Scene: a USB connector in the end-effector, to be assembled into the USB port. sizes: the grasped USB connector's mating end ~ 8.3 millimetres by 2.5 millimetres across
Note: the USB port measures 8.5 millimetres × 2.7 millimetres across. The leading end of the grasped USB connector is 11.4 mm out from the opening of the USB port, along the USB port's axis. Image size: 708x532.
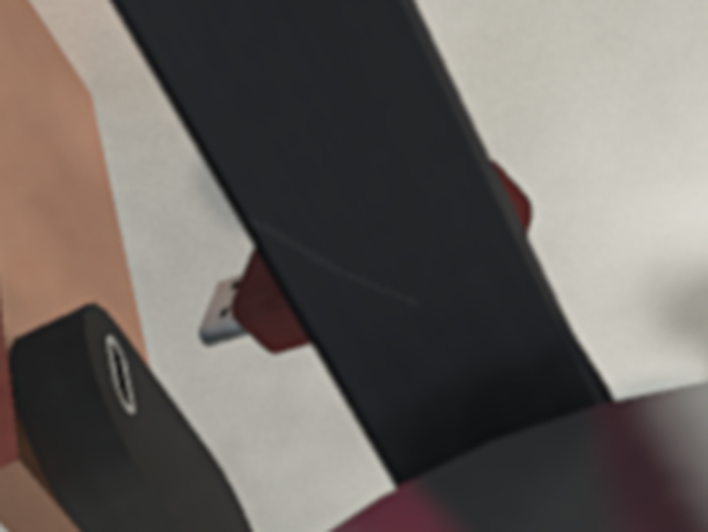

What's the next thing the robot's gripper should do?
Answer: Swing the USB connector's back end 5° up in the image and 33° away from the camera, pivoting on its tip. Roll it 8° counterclockwise, as seen from its back end. Shift the USB connector 2 mm down in the image and 1 mm toward the camera. Then slide it straight in.
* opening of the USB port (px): [120, 374]
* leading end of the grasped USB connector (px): [214, 314]
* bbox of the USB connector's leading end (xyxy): [196, 281, 231, 347]
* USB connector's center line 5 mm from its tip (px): [250, 302]
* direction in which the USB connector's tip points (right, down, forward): [-0.60, 0.29, 0.74]
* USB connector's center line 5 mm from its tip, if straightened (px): [259, 293]
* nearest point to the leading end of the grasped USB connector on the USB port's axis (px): [220, 328]
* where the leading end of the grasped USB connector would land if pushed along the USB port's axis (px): [114, 359]
